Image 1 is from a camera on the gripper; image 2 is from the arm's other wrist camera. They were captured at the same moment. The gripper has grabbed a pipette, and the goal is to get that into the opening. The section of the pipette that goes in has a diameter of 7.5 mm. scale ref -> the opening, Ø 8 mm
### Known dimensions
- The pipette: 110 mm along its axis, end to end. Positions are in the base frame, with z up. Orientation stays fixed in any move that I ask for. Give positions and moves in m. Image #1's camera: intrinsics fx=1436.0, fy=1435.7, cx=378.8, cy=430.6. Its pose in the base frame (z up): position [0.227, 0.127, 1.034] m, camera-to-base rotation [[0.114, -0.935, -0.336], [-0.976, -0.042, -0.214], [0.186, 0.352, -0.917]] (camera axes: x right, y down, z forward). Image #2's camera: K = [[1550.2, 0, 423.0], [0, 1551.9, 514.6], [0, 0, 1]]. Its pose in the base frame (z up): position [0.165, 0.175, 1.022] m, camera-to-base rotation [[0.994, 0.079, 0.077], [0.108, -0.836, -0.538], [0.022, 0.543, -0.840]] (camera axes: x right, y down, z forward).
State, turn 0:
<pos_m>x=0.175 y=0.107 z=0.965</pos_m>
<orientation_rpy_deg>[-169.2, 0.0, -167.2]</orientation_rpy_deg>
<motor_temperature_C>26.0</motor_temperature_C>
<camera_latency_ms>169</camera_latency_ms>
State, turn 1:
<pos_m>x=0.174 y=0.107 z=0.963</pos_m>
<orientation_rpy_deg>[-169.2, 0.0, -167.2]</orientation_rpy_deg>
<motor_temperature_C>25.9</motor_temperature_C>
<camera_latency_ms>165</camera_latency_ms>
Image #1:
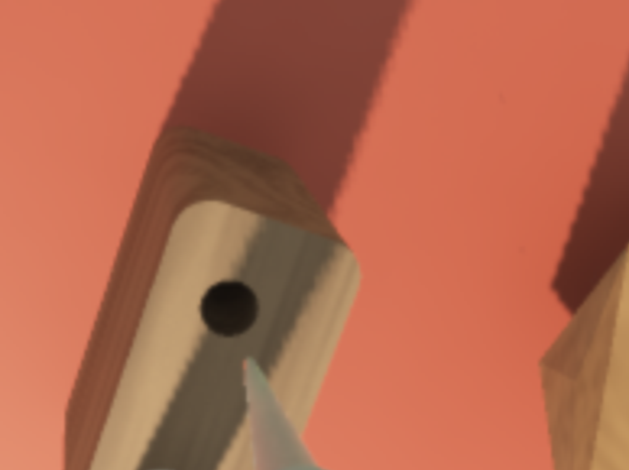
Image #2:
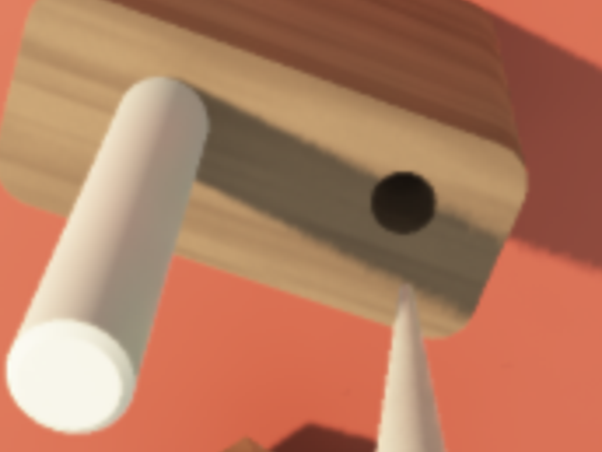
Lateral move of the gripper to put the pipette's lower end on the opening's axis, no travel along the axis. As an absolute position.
x=0.174 y=0.107 z=0.963
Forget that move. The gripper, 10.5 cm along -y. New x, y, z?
x=0.174 y=0.002 z=0.963
